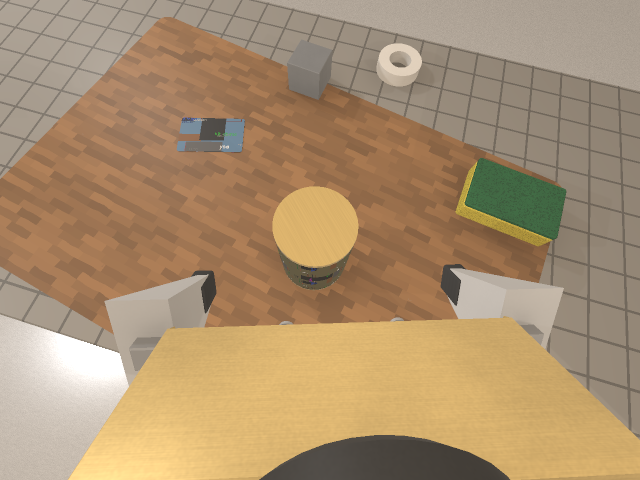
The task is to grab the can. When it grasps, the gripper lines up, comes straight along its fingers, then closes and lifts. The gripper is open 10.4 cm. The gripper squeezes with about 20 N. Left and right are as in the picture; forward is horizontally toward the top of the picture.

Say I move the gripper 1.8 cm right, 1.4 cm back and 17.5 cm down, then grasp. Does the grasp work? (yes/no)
no

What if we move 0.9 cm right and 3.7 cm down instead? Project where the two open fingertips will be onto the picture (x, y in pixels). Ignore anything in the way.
(250, 295) and (432, 290)

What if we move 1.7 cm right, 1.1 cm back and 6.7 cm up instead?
(205, 273) and (616, 263)

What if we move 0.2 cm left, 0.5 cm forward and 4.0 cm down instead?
(232, 287) and (410, 282)

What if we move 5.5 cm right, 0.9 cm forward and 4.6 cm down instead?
(329, 283) and (497, 279)

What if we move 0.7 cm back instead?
(213, 298) and (443, 292)

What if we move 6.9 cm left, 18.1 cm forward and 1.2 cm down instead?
(146, 19) and (301, 20)

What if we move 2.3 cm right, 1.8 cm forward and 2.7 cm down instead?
(274, 259) and (458, 255)

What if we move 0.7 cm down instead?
(219, 285) and (435, 279)
